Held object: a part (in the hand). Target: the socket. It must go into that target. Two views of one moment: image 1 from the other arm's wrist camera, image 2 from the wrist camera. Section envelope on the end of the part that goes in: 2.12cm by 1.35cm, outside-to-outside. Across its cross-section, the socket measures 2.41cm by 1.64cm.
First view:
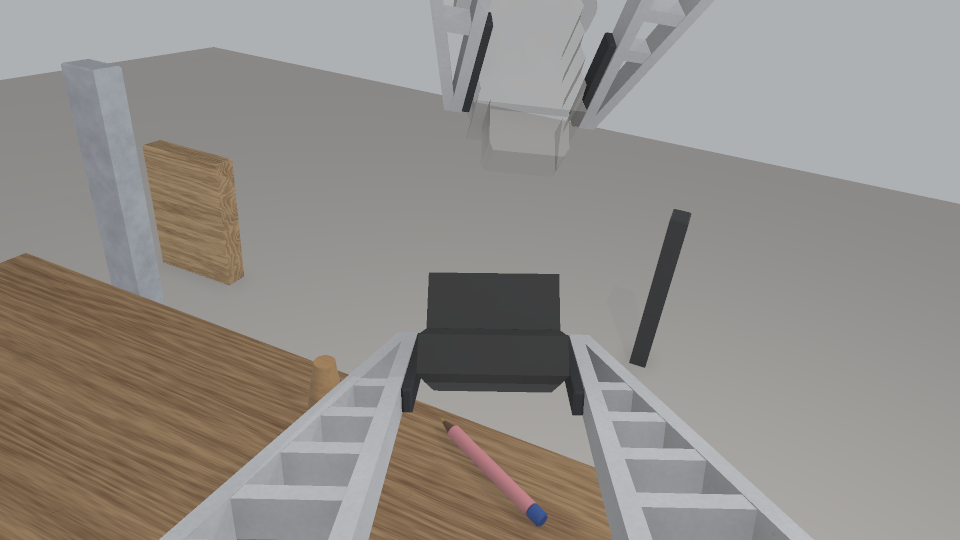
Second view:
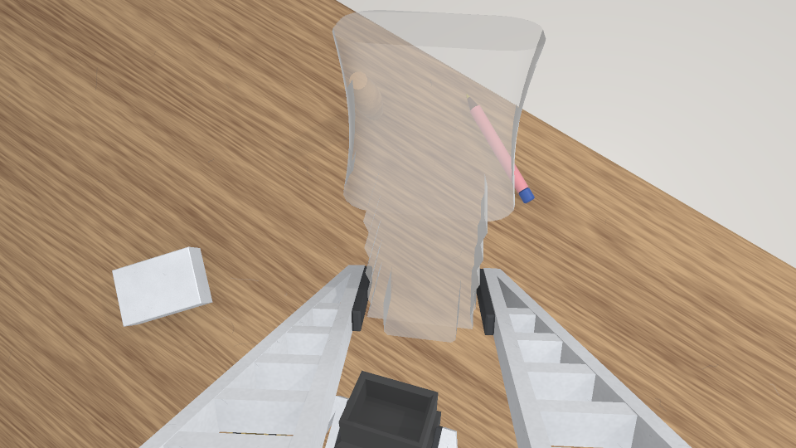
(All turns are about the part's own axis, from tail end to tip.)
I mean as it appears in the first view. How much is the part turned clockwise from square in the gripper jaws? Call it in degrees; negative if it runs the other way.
-5
